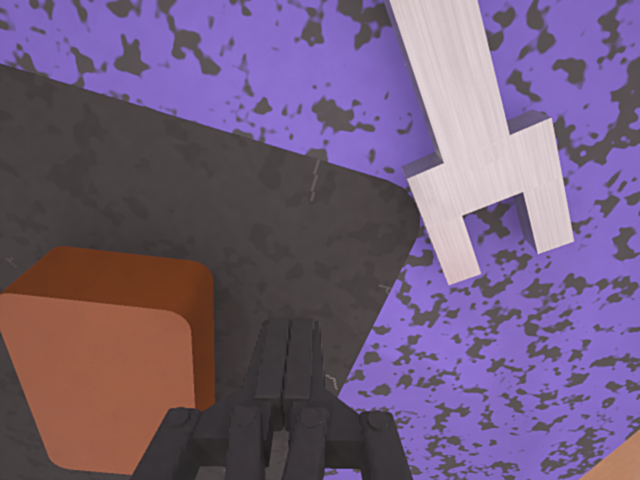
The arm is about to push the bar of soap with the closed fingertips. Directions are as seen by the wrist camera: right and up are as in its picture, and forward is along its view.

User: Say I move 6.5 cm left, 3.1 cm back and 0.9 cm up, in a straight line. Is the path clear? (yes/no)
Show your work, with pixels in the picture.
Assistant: Path of the gripper's tip: [291, 333] to [4, 328]
Height above the table: 1.4 cm to 3.8 cm
After 2.1 cm, a finger hits the bar of soap at [189, 330].
Answer: no
